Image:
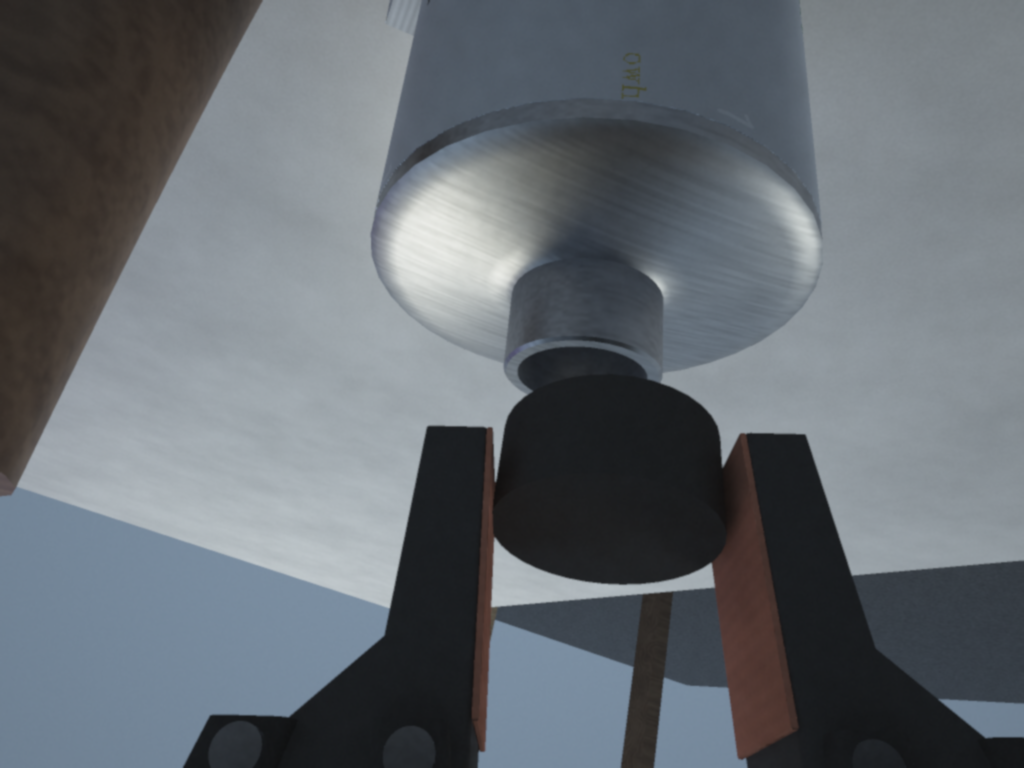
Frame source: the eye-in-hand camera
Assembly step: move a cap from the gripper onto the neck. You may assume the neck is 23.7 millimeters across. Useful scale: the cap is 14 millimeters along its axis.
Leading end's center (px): (609, 440)
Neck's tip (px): (581, 377)
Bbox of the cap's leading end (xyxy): [504, 372, 720, 495]
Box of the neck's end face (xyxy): [506, 340, 659, 407]
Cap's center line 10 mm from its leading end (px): (606, 506)
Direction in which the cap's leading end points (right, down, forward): [0.12, -0.78, 0.62]
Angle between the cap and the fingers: 7°
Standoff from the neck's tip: 0.0122 m
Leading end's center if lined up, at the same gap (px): (576, 454)
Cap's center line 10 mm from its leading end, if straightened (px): (606, 513)
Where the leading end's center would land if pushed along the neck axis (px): (613, 359)
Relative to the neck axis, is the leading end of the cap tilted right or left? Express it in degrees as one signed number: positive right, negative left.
0
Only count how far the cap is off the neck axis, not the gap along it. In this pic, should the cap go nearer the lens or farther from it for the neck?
Farther
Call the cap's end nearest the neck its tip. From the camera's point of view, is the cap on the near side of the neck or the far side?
The near side.
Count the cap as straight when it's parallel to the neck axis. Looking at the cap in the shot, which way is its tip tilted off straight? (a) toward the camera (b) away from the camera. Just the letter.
b
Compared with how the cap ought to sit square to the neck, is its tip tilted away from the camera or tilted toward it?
Away from the camera
